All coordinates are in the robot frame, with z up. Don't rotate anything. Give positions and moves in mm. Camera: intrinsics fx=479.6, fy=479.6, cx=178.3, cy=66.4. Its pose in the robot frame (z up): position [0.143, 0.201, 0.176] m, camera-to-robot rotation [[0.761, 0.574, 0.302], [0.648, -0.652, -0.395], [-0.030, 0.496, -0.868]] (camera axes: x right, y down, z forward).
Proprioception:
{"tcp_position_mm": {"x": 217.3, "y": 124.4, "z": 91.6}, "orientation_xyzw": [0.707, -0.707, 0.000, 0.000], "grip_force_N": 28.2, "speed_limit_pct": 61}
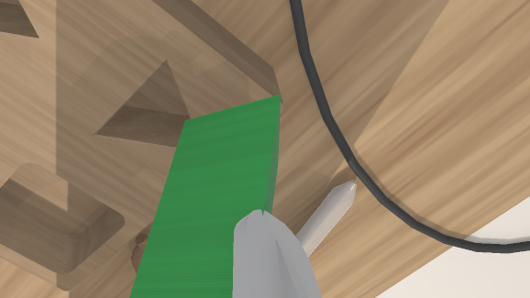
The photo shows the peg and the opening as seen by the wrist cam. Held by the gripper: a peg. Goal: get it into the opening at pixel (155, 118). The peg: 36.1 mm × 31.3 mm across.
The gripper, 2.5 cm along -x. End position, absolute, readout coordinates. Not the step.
{"x": 192.3, "y": 124.4, "z": 91.6}

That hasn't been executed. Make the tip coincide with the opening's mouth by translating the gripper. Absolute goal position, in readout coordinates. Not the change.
{"x": 201.3, "y": 94.0, "z": 69.8}
